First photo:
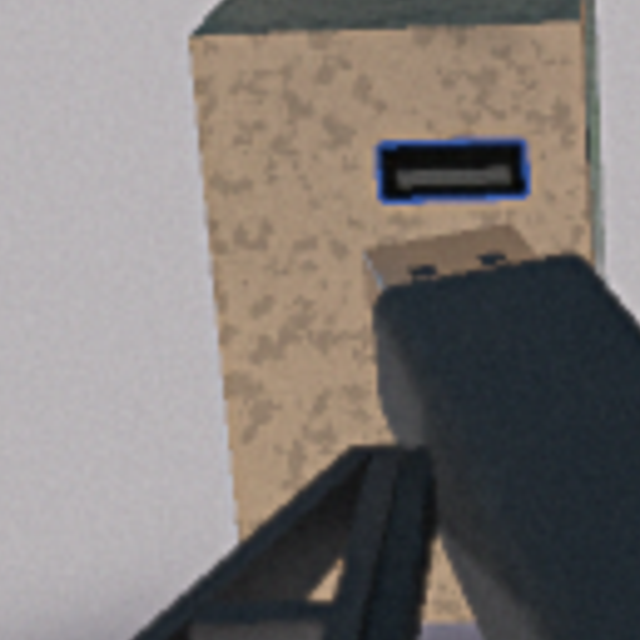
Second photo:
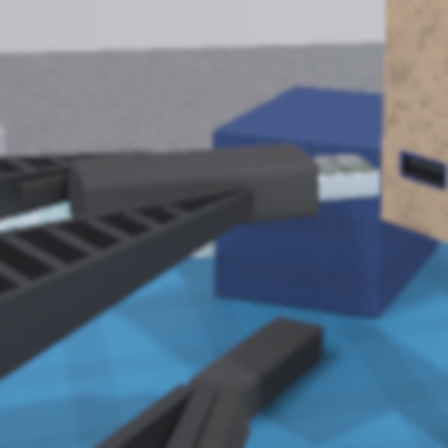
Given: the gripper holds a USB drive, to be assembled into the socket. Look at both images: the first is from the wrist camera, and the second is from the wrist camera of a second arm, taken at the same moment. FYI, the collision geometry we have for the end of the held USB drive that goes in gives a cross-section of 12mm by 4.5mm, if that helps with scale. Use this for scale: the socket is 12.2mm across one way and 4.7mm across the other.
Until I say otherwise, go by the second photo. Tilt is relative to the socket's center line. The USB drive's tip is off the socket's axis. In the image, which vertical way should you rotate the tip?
Up
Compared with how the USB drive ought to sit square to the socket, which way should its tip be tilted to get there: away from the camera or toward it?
Away from the camera
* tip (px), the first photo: (439, 261)
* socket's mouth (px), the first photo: (452, 170)
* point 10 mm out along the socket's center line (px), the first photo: (441, 216)
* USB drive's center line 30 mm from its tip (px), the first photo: (570, 470)
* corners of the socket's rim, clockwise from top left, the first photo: (379, 146), (522, 141), (525, 194), (382, 199)
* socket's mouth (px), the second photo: (422, 170)
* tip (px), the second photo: (367, 174)
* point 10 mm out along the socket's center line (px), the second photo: (384, 180)
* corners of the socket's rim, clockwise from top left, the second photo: (401, 151), (446, 165), (445, 189), (400, 174)
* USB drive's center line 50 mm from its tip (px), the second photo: (88, 196)
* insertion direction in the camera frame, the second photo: [0.69, -0.09, 0.71]
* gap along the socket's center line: 14.2 mm
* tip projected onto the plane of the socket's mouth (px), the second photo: (422, 160)
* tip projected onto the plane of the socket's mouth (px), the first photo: (455, 192)
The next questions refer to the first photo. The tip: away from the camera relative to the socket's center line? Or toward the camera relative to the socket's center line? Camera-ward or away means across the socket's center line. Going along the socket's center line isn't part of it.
away
